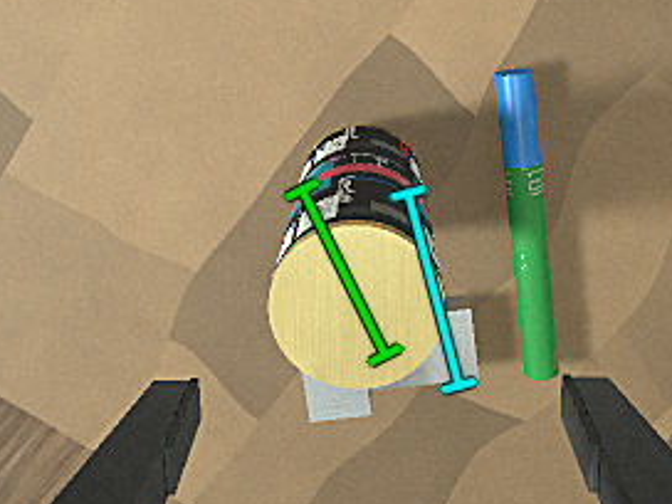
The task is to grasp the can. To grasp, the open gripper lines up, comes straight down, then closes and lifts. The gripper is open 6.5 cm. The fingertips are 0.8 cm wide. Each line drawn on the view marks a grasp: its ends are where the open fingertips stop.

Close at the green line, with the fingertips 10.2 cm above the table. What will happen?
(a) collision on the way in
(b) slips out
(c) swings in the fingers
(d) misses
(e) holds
e
